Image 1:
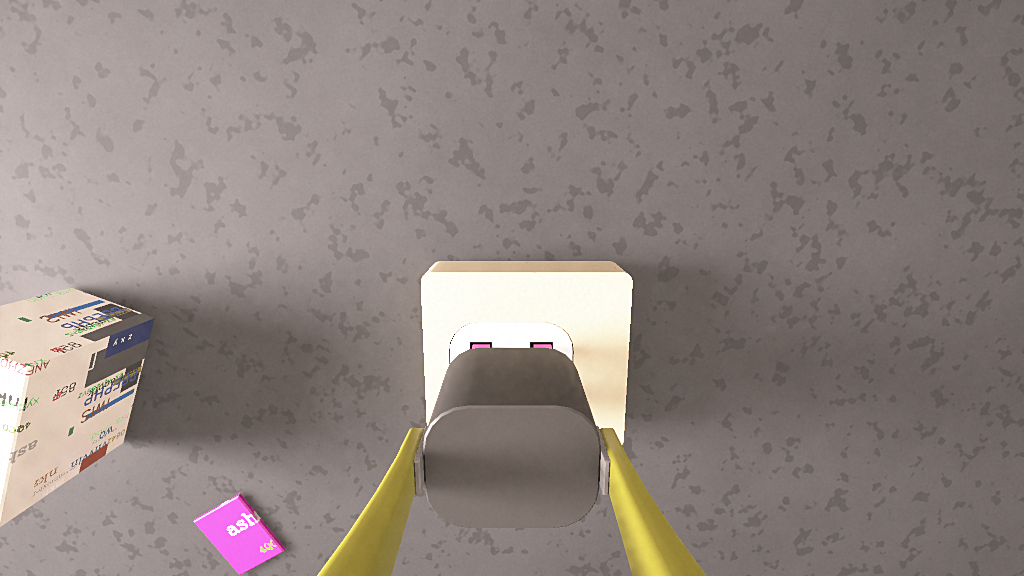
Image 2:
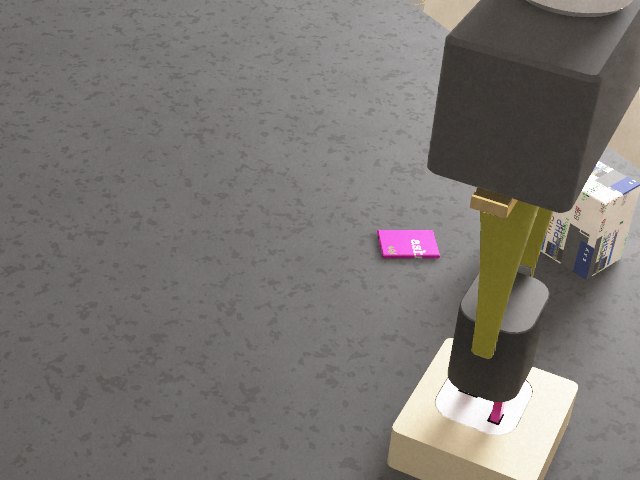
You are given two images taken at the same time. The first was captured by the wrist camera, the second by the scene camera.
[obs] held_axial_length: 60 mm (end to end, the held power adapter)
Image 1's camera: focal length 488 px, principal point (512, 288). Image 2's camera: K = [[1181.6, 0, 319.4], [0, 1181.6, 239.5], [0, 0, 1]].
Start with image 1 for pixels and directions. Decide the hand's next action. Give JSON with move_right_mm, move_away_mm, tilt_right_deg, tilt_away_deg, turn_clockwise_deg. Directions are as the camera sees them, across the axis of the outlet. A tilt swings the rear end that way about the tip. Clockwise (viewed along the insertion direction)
{"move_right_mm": -0.2, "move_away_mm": 0.3, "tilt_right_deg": 0, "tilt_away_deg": 0, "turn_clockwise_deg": 0}
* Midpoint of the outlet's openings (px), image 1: (511, 374)
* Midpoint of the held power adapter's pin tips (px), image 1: (511, 373)
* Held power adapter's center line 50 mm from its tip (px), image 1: (511, 447)
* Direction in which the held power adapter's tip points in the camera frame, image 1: [0.00, -0.22, 0.97]
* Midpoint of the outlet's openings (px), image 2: (484, 396)
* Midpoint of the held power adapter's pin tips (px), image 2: (484, 396)
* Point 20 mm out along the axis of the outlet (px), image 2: (490, 365)
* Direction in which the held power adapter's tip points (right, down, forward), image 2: [-0.07, 0.80, 0.59]
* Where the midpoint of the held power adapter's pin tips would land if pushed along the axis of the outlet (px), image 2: (484, 396)
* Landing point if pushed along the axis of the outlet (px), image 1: (511, 373)
